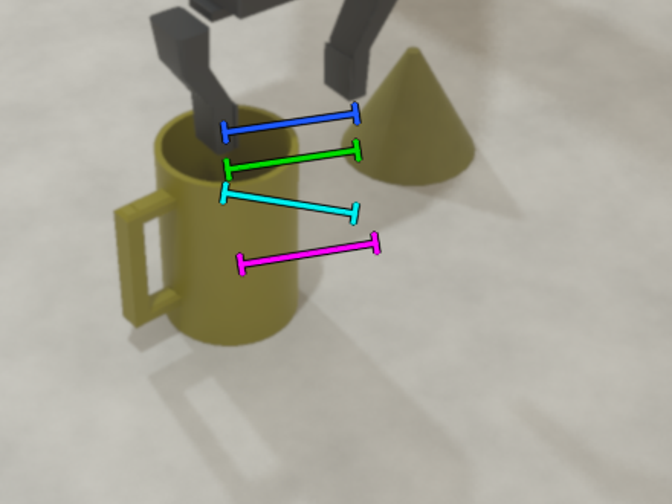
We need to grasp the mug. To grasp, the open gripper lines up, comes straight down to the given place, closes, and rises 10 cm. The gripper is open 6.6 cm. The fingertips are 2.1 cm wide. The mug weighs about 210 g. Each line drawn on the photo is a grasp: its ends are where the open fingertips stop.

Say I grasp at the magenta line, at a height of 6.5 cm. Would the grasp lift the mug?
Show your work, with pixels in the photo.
Open fingertips: (241, 264) and (375, 243)
Way in: clear.
Between the pads: nothing. They close 0.3 cm to the side of it.
Answer: No.
